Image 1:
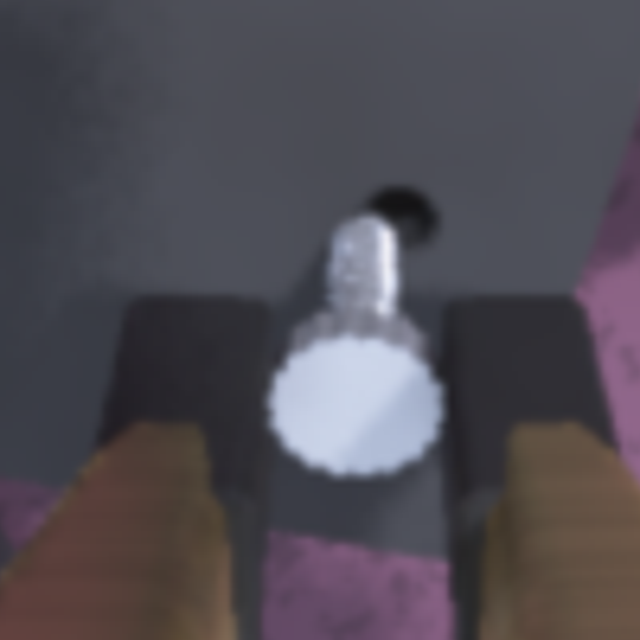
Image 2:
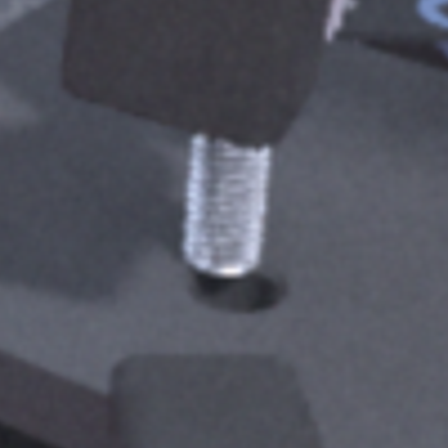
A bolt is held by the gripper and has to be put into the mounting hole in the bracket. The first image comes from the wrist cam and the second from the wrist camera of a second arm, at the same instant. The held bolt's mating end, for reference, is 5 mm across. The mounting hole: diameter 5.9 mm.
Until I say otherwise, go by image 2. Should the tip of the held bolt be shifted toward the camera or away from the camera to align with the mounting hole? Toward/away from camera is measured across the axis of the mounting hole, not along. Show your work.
Image 2: tip at (221, 256), mounting hole at (235, 283)
Image 1: tip at (364, 243), mounting hole at (397, 223)
Let g be the gap along the axis, d the offset away from image 2's camera, and s the offset to the right in image 2
s ≈ -1.0 mm
In image 2 it looks 1.7 mm out along the axis: 0.85 g + 0.53 d = 1.7
In image 1 it looks -2.6 mm across the axis (right is positive): -0.97 d - 0.23 s = -2.6
Solving: g = 0.2 mm, d = 2.9 mm
=> toward
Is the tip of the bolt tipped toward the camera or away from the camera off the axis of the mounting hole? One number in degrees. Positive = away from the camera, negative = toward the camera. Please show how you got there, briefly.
Tip at (221, 256)
10 mm back along its center line: (233, 122)
If it were straight, that would be at (232, 123)
The difference has a component of 1.1 px away from the camera
At about 7.35 px/mm, that's 1.1 / 7.35 = 0.1 mm
Its rear end leans asin(0.1 / 10) = 1° that way, so its tip points toward the camera
=> -1
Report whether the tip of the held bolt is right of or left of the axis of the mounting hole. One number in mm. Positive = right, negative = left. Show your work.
Tip at (221, 256), mounting hole at (235, 283)
Gap along the axis ≈ 0.2 mm
Pushed straight in, it lands at (221, 258)
Its miss has a component of 15.9 px left
Scale that way ≈ 15.46 px/mm
Offset = 15.9 / 15.46 = 1.0 mm
=> -1.0
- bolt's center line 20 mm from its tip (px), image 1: (356, 395)
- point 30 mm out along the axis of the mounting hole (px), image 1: (398, 465)
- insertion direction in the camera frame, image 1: [0.01, -0.45, 0.89]
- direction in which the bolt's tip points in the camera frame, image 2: [-0.01, 0.89, 0.45]
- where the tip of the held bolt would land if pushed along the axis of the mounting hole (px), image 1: (364, 242)
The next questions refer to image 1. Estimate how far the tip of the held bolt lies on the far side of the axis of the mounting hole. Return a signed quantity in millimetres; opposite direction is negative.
1.7
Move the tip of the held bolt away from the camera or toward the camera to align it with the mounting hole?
toward
